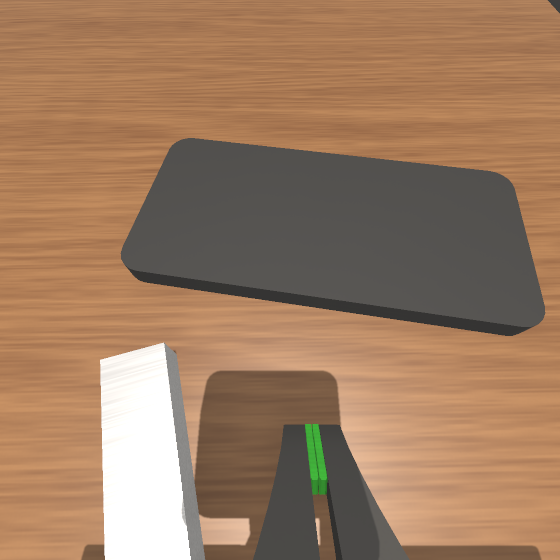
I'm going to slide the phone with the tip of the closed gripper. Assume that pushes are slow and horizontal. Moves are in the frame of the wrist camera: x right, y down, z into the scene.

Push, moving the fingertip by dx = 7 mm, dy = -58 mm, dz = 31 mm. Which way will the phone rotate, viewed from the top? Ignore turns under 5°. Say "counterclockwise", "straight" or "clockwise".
straight
